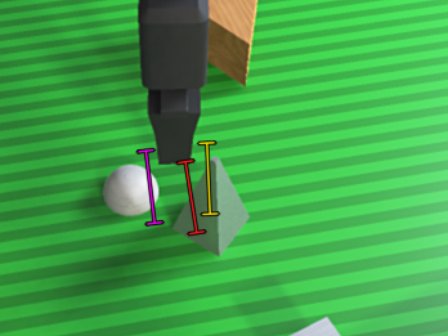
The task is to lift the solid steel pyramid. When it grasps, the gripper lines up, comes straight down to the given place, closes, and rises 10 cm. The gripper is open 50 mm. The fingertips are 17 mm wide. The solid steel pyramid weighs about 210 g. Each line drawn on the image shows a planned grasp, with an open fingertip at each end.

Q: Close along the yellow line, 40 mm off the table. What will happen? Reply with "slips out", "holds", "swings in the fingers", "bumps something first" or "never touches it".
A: holds
